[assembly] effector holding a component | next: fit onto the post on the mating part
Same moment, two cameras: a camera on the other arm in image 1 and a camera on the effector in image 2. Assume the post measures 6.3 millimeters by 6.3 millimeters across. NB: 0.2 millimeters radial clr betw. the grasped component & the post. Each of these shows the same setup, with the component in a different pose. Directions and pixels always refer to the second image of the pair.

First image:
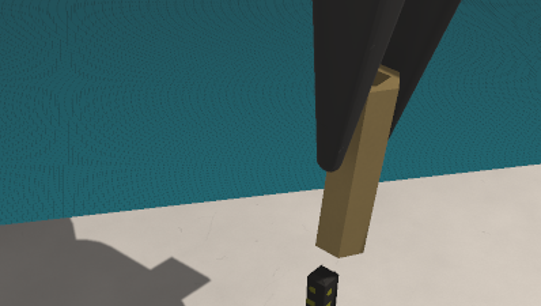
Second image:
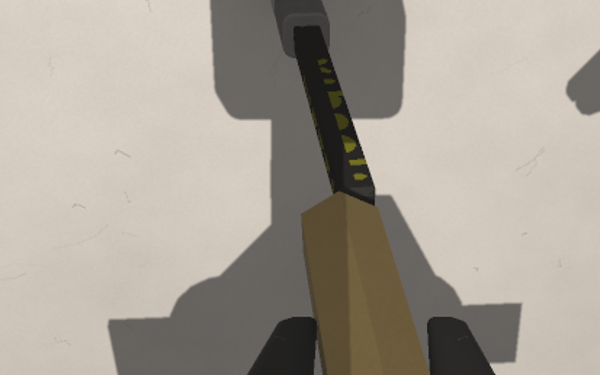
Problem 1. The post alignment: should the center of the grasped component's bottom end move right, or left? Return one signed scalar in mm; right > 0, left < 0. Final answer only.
4.0

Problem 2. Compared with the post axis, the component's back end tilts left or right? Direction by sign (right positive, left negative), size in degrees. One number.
-1

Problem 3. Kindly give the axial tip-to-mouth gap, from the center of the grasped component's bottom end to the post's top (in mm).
8.8

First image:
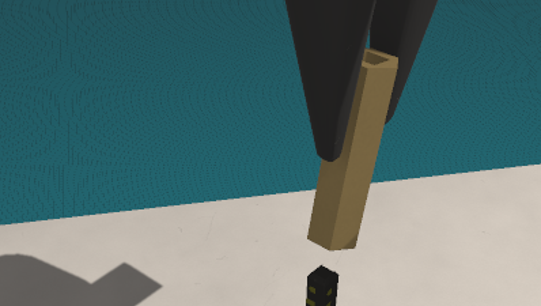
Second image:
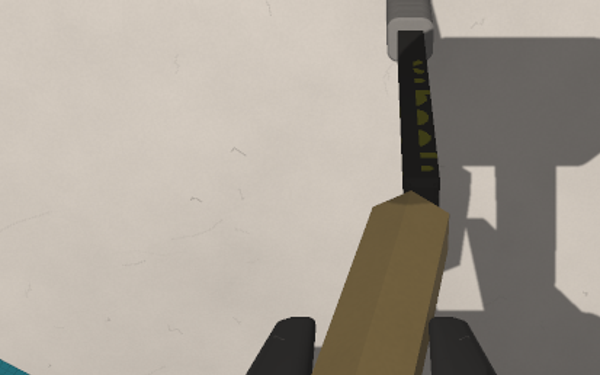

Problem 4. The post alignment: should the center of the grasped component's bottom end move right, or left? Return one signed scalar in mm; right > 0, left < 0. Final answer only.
2.2

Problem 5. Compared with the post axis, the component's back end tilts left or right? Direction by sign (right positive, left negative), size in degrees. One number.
-10

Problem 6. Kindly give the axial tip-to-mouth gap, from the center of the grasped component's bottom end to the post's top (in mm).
11.0
